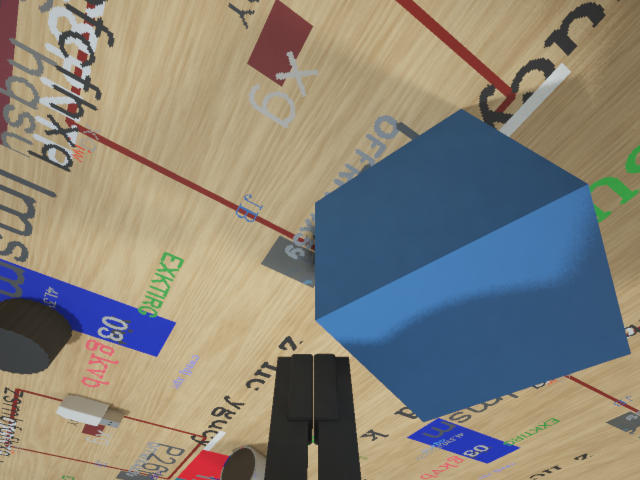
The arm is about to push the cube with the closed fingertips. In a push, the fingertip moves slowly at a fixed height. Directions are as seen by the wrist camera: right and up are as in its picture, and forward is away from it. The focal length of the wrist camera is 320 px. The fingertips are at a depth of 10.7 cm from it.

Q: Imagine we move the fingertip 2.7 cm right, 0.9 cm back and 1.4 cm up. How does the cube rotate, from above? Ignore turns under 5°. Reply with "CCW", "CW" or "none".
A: none

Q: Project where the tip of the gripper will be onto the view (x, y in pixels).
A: (399, 333)

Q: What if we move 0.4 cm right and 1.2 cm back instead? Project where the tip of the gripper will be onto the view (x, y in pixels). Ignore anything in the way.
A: (325, 383)

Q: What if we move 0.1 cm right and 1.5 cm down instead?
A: (315, 411)
